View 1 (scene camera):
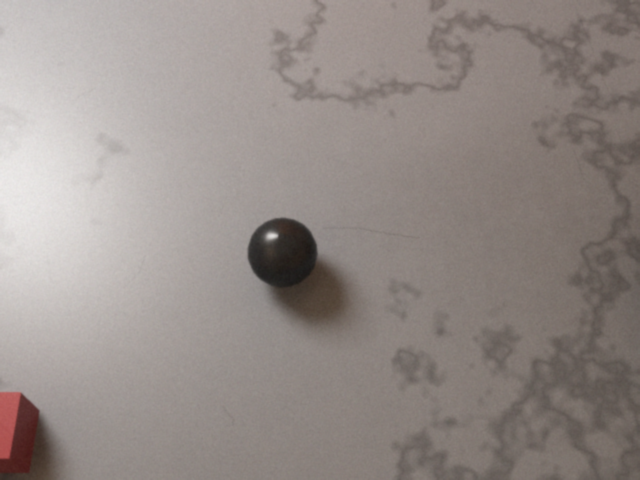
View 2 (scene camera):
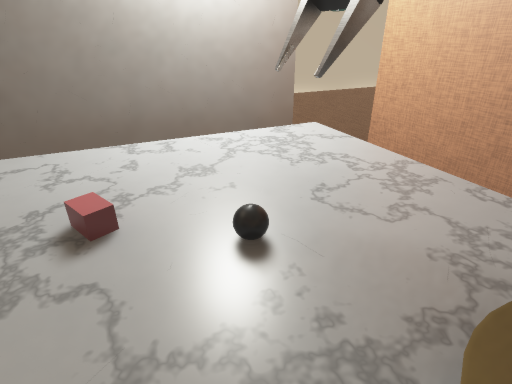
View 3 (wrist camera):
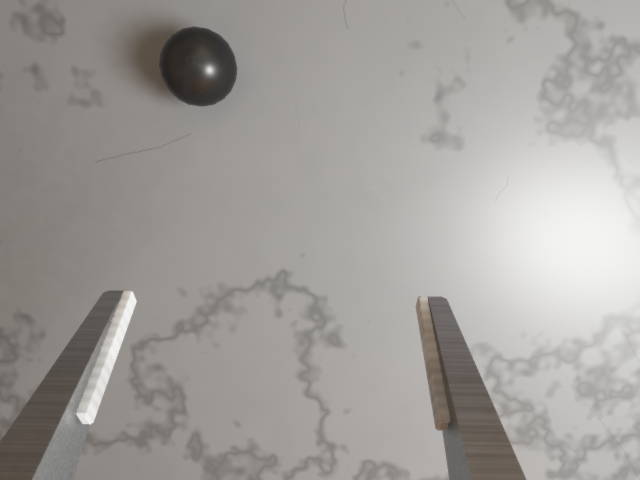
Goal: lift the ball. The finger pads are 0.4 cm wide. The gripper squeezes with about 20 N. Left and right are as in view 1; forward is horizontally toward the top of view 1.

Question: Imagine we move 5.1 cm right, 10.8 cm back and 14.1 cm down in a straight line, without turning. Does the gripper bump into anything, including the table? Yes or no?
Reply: Yes
